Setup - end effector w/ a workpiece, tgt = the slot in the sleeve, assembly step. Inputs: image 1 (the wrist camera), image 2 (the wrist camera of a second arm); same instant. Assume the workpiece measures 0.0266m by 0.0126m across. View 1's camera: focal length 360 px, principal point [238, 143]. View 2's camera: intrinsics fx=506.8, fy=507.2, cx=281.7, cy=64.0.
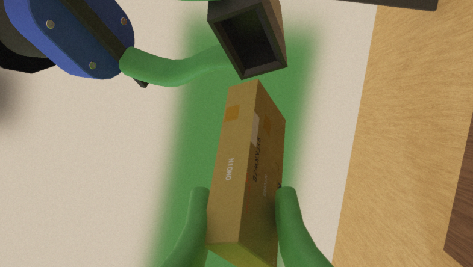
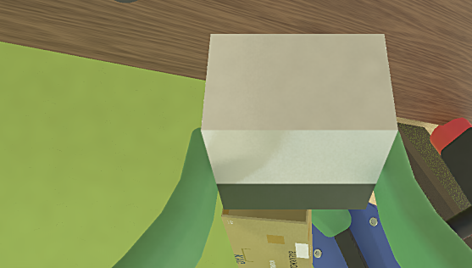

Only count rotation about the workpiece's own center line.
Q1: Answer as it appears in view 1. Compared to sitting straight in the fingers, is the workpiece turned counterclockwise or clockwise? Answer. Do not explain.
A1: Counterclockwise
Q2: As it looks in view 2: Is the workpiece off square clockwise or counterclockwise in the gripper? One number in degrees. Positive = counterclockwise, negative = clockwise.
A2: -29
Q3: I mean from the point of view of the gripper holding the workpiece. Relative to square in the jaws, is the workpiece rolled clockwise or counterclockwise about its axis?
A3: Counterclockwise
